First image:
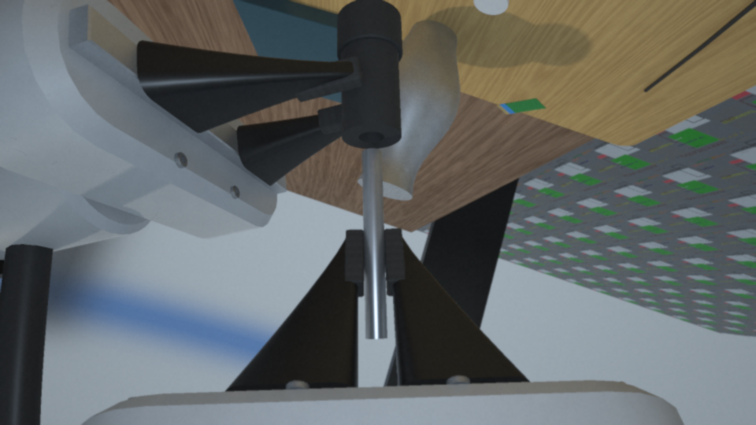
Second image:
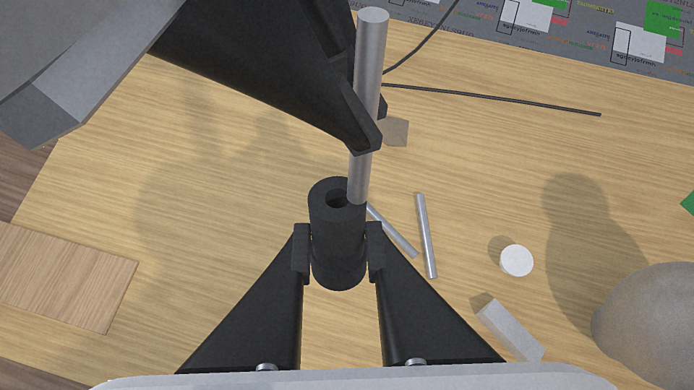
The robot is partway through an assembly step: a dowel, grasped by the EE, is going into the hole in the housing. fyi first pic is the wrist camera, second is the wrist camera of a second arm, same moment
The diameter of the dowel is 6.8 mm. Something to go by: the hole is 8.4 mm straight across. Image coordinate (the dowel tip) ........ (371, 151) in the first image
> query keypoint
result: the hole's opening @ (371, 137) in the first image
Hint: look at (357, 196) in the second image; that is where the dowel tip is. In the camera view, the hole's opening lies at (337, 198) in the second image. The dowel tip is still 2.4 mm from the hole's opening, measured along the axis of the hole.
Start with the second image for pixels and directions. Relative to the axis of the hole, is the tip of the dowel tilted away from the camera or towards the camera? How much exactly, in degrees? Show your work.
Tip at (357, 196)
50 mm back along its center line: (369, 60)
If it were straight, that would be at (361, 59)
The difference has a component of 0.4 px towards the camera
At about 2.47 px/mm, that's 0.4 / 2.47 = 0.2 mm
Its back end leans asin(0.2 / 50) = 0° that way
So: 0 degrees

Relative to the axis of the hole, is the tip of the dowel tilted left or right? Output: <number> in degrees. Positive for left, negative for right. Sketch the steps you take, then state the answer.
Tip at (357, 196)
50 mm back along its center line: (369, 60)
If it were straight, that would be at (361, 59)
The difference has a component of 7.7 px right
At about 4.33 px/mm, that's 7.7 / 4.33 = 1.8 mm
Its back end leans asin(1.8 / 50) = 2° that way, so its tip points left
So: 2

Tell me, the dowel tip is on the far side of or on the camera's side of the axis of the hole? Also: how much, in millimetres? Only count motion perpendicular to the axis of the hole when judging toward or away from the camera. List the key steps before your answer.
The second image: tip at (357, 196), hole at (337, 198)
The first image: tip at (371, 151), hole at (371, 137)
Let g be the gap along the axis, d the offset away from the second image's camera, and s the offset to the right in the second image
s ≈ 6.5 mm
In the second image it looks 0.4 mm out along the axis: 0.63 g + 0.78 d - 0.03 s = 0.4
In the first image it looks 4.9 mm out along the axis: 0.91 g - 0.07 d + 0.41 s = 4.9
Solving: g = 2.4 mm, d = -1.1 mm
So: 1.1 mm to the camera's side
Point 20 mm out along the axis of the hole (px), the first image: (373, 195)
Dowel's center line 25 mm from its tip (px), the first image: (373, 224)
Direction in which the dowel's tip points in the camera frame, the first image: [-0.03, -0.97, 0.23]
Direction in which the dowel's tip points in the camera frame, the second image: [-0.04, 0.63, 0.78]
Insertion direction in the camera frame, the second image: [0.00, 0.63, 0.77]
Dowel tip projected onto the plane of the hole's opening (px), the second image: (357, 200)
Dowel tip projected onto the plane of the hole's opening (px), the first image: (371, 145)
